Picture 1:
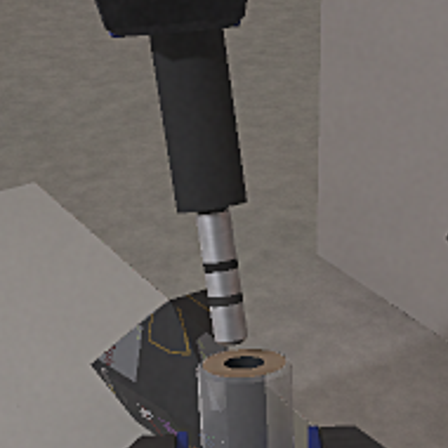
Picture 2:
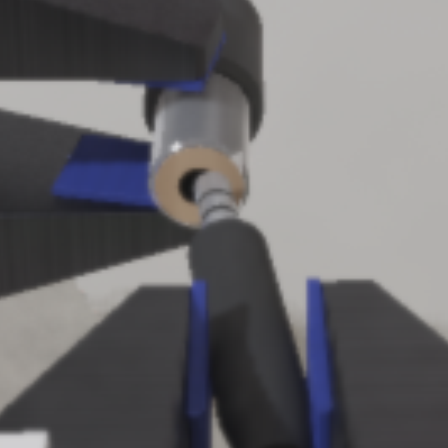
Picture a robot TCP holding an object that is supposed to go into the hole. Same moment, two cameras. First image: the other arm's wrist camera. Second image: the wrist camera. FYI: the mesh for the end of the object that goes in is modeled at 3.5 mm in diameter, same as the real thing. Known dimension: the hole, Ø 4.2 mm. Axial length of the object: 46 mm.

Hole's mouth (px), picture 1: [244, 362]
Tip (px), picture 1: [232, 343]
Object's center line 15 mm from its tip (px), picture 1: [210, 197]
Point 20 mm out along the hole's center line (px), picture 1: [234, 165]
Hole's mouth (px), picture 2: [199, 186]
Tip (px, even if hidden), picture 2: [212, 186]
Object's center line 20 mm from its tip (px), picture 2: [235, 287]
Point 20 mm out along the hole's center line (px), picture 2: [192, 305]
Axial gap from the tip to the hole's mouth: 2 mm
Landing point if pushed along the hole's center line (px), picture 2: [212, 176]
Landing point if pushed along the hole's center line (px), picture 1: [233, 359]
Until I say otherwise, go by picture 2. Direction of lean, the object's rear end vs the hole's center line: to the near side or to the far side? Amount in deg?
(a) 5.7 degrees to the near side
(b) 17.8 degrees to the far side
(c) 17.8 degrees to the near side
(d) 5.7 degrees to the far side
a
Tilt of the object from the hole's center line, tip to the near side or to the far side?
Far side
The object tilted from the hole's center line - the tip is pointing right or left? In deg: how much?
6.6 degrees left
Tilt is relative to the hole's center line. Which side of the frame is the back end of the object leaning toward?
Right
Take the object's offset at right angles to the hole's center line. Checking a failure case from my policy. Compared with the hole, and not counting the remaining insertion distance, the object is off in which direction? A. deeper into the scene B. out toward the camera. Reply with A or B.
B
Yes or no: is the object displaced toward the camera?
Yes
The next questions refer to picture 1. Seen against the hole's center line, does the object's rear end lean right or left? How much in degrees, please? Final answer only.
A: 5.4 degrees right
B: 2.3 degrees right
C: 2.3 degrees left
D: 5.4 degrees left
D
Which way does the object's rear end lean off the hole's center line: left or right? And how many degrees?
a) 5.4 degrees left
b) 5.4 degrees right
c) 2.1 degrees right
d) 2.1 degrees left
a
